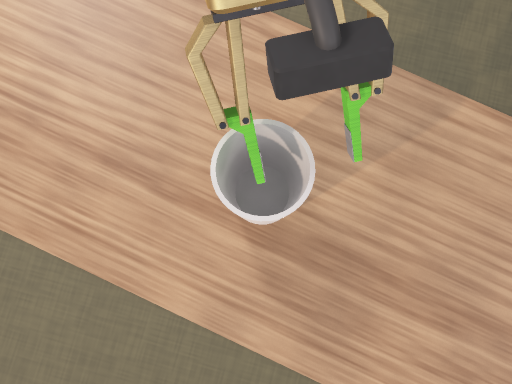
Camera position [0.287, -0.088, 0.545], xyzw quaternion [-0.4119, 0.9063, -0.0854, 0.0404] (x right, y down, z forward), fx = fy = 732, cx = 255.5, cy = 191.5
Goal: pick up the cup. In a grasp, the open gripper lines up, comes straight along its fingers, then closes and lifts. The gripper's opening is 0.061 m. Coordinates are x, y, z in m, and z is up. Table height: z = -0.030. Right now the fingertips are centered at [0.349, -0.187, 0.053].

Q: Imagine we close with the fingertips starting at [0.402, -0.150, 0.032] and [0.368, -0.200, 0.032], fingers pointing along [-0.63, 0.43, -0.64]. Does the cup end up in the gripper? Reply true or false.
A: false
